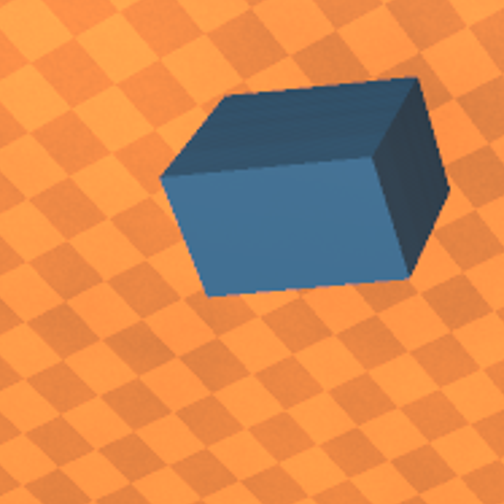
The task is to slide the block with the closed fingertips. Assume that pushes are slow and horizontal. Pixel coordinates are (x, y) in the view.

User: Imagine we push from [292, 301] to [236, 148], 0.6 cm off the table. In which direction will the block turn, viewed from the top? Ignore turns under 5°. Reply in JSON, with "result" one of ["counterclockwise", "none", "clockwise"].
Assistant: {"result": "clockwise"}

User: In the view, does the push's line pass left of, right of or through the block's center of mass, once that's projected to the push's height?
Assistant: Left of it
